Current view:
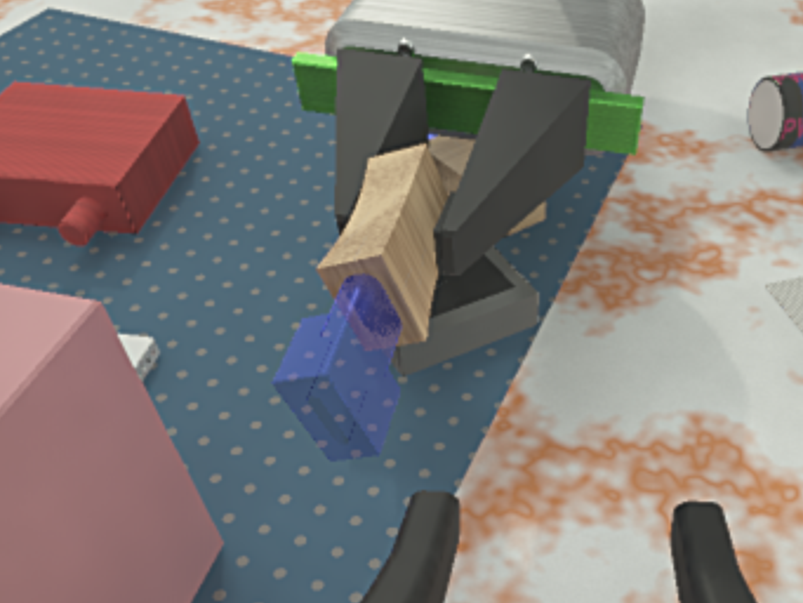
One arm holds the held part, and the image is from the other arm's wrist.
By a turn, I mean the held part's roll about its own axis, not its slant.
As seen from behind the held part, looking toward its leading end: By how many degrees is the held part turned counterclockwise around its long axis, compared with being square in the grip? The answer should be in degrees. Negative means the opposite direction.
-19
